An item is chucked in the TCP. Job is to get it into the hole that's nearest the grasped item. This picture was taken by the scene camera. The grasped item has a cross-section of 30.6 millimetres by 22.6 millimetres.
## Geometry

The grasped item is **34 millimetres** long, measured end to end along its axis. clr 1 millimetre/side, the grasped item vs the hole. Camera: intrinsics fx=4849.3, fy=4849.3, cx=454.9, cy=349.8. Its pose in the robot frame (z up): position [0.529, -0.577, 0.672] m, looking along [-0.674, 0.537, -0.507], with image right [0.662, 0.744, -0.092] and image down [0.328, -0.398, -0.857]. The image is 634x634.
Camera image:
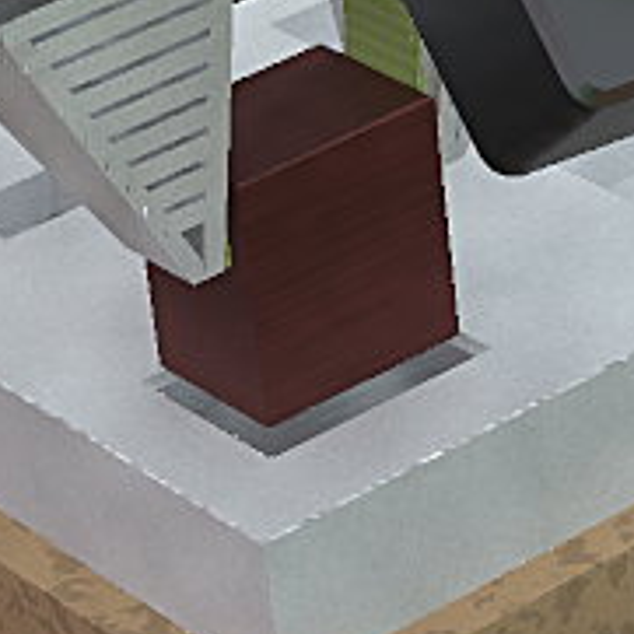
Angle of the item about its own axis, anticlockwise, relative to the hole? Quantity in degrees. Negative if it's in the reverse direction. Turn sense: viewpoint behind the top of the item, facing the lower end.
0

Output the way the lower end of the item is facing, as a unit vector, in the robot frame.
[0.00, 0.00, -1.00]

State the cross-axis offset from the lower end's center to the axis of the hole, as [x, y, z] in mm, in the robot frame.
[0.0, 0.7, 0.0]

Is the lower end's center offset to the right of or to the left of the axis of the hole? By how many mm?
0.6 mm left

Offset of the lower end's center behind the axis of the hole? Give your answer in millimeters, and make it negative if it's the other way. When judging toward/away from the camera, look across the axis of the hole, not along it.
-0.4

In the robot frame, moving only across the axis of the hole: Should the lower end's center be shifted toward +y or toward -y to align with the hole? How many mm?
0.7 mm +y

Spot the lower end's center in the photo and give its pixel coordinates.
(310, 352)

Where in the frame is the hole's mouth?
(316, 364)

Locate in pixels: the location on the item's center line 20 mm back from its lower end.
(292, 214)

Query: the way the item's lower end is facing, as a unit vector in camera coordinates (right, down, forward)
[0.09, 0.86, 0.51]

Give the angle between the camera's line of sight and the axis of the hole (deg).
60

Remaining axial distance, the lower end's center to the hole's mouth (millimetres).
2.2 mm

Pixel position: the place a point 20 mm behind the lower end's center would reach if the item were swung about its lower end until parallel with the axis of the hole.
(292, 214)

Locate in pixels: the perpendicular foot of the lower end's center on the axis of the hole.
(314, 350)

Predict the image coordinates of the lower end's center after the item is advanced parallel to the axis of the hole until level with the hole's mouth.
(312, 367)
